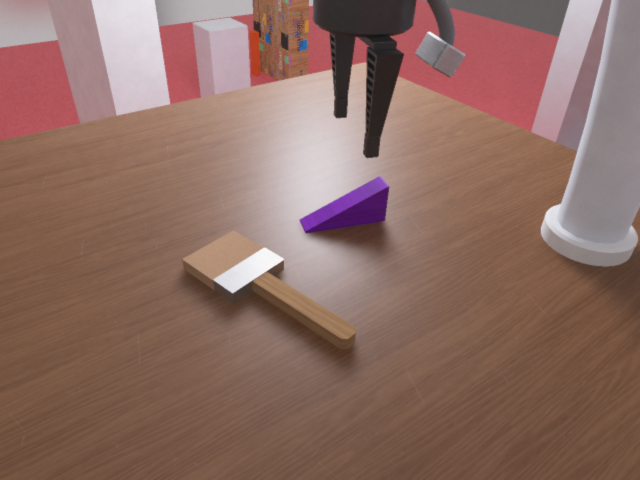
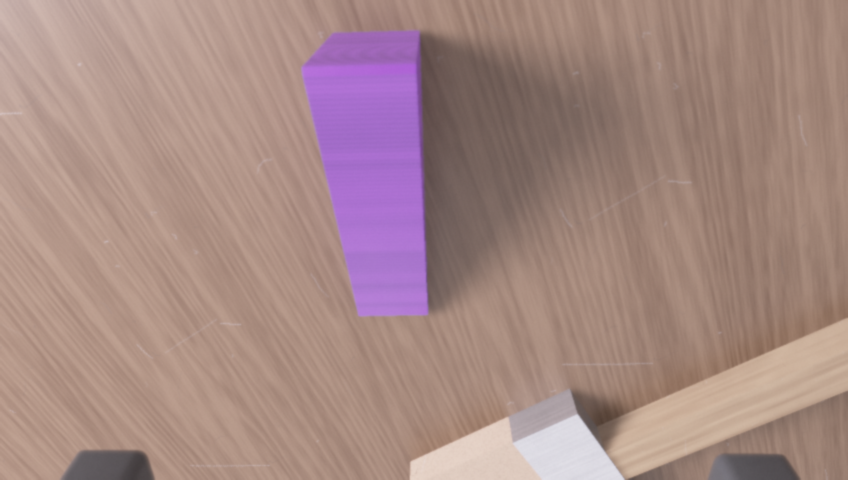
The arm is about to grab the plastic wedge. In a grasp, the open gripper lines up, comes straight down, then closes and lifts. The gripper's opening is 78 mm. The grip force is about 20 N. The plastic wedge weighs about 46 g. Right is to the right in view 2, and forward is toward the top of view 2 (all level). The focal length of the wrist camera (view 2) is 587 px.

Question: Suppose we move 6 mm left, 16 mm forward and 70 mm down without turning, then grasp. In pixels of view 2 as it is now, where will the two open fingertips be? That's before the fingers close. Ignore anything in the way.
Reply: [240, 184] and [573, 184]

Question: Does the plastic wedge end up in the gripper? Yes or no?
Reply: No

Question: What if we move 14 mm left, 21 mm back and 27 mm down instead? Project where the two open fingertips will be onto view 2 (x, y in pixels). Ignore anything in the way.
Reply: [164, 435] and [554, 438]
